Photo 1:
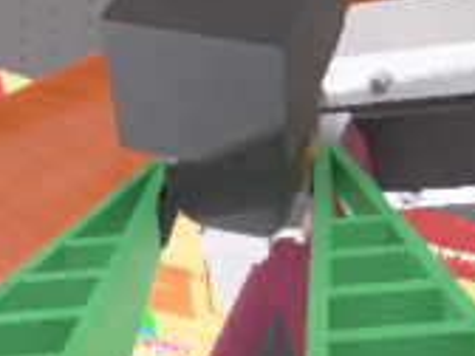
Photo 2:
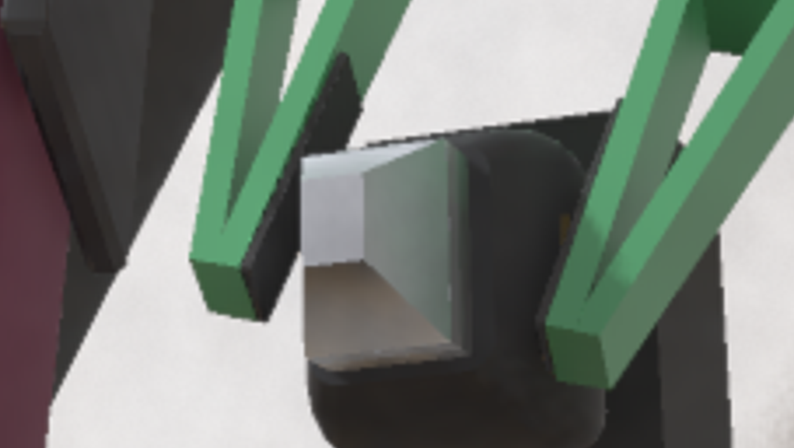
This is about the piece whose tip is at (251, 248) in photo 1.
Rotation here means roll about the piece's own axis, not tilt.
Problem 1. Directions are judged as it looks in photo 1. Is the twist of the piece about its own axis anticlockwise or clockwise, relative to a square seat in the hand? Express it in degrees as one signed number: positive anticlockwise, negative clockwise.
-16
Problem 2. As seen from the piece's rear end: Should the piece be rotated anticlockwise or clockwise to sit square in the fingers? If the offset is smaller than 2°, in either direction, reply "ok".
Anticlockwise
